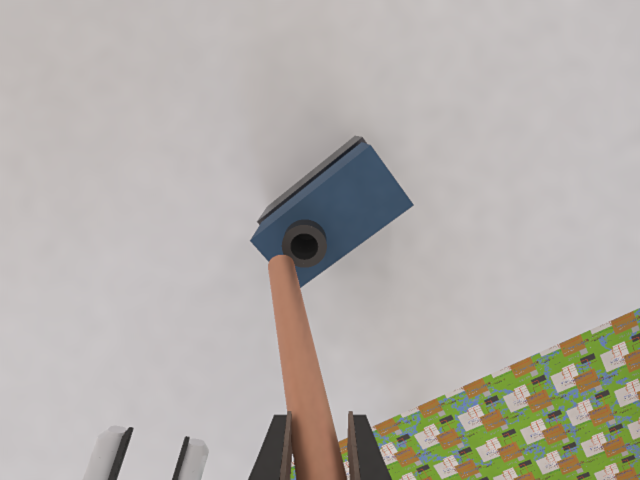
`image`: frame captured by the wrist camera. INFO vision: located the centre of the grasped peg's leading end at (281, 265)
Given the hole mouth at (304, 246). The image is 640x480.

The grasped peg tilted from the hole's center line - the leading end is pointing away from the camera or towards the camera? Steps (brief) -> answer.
Leading end at (281, 265)
50 mm back along its center line: (302, 377)
If it were straight, that would be at (258, 344)
The difference has a component of 30.7 px away from the camera
At about 3.39 px/mm, that's 30.7 / 3.39 = 9.1 mm
Its tail end leans asin(9.1 / 50) = 10° that way, so its leading end points towards the camera
Final answer: Towards
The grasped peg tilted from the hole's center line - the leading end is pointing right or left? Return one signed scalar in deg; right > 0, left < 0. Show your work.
Leading end at (281, 265)
50 mm back along its center line: (302, 377)
If it were straight, that would be at (258, 344)
The difference has a component of 50.1 px right
At about 4.02 px/mm, that's 50.1 / 4.02 = 12.5 mm
Its tail end leans asin(12.5 / 50) = 14° that way, so its leading end points left
Final answer: -14
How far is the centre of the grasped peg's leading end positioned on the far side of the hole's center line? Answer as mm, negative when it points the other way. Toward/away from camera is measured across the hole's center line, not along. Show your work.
Leading end at (281, 265), hole at (304, 246)
Gap along the axis ≈ 8.7 mm
Pushed straight in, it lands at (283, 257)
Its miss has a component of 14.9 px away from the camera
Scale that way ≈ 2.34 px/mm
Offset = 14.9 / 2.34 = 6.4 mm
Final answer: +6.4
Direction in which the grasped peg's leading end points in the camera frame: [-0.20, -0.51, 0.84]
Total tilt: 18°
